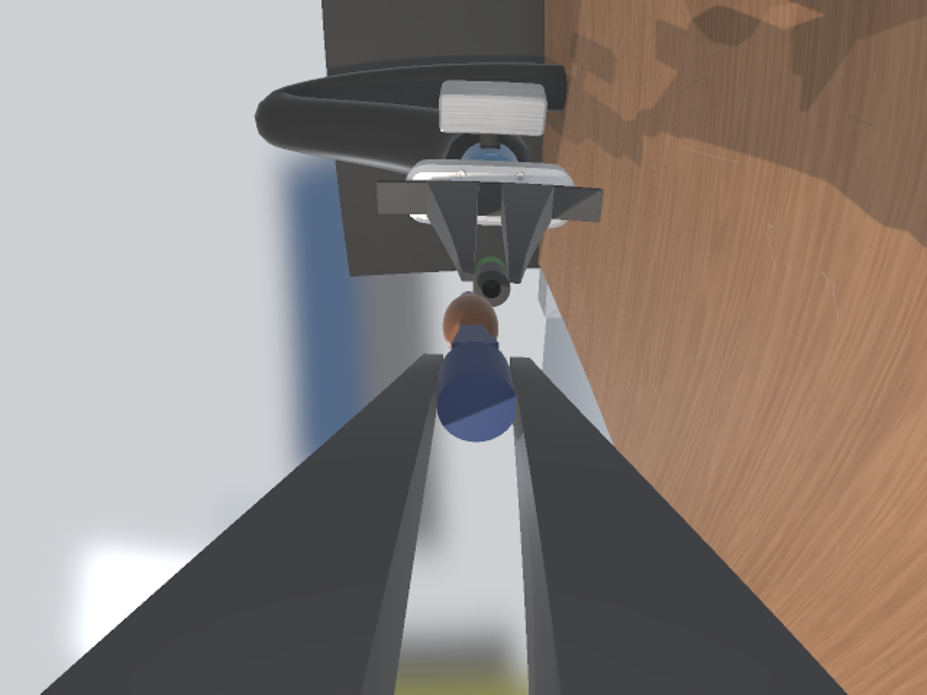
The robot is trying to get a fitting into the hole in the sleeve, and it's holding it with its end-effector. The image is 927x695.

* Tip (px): (468, 300)
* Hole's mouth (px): (491, 289)
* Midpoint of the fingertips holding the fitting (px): (476, 362)
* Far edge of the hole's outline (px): (491, 298)
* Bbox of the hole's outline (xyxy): [481, 279, 501, 298]
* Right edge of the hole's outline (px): (501, 289)
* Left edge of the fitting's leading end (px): (458, 300)
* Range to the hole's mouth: 17.9 cm
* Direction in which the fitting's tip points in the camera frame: [-0.01, -0.37, 0.93]
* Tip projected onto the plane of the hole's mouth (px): (469, 291)

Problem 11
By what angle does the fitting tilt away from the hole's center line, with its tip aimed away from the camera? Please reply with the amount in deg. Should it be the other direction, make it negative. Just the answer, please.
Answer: 0.1

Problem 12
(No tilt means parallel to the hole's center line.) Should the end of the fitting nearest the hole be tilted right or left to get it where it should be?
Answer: right

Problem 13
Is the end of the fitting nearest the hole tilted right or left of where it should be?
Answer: left

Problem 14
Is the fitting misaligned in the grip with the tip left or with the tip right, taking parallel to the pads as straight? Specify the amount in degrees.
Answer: Left, 3.1°
